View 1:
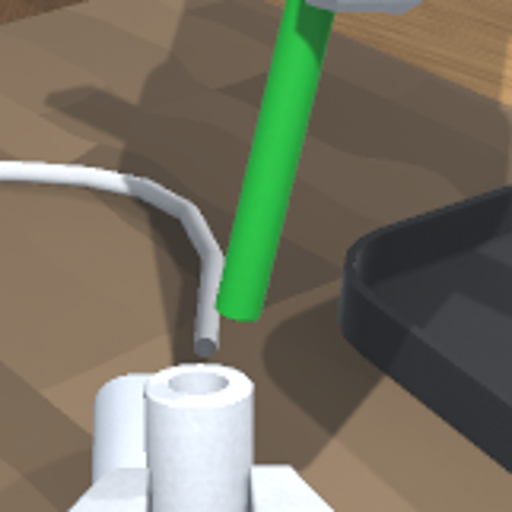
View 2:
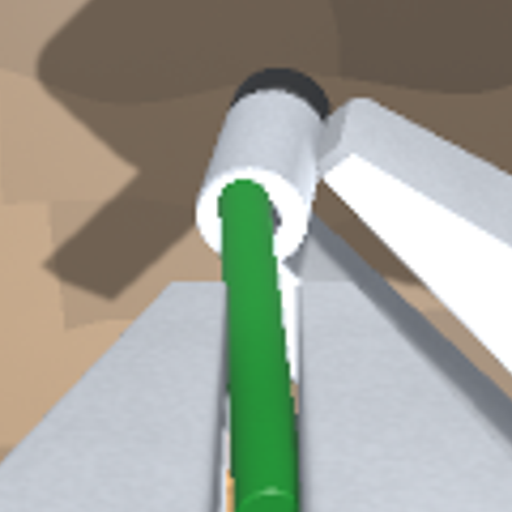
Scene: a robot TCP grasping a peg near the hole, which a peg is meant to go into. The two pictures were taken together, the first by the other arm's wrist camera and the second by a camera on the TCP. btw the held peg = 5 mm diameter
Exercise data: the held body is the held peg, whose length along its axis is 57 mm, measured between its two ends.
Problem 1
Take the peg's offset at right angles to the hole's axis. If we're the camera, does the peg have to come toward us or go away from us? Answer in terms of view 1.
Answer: toward us
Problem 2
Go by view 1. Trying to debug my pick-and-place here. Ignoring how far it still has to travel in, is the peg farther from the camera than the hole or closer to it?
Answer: Farther
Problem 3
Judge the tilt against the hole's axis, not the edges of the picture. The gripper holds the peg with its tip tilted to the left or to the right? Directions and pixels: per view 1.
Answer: The tip is tilted to the left.
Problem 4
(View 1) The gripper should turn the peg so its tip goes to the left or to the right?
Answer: So the tip goes to the right.
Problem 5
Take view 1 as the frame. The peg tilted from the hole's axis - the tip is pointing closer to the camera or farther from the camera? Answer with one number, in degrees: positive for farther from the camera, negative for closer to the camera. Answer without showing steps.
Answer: 1.8
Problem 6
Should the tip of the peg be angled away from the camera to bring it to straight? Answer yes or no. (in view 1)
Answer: no
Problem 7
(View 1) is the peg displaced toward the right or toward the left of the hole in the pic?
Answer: toward the right
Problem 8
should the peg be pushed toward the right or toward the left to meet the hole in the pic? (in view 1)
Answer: toward the left
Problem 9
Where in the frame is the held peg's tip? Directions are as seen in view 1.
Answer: (236, 313)
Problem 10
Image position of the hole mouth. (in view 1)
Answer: (198, 383)
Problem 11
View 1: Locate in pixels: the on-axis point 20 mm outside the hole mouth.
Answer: (195, 198)
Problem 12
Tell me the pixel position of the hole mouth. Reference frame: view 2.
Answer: (250, 218)
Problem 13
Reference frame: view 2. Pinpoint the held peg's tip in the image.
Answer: (243, 201)
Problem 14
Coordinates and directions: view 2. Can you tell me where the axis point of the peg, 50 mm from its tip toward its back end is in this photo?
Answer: (266, 466)
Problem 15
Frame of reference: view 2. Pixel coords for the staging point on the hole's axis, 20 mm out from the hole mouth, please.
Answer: (217, 328)
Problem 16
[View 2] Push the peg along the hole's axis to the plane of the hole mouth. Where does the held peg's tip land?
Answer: (253, 170)
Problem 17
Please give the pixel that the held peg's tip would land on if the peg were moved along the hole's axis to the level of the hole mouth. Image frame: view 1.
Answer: (237, 368)
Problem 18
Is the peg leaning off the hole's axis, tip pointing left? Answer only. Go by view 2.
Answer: Yes
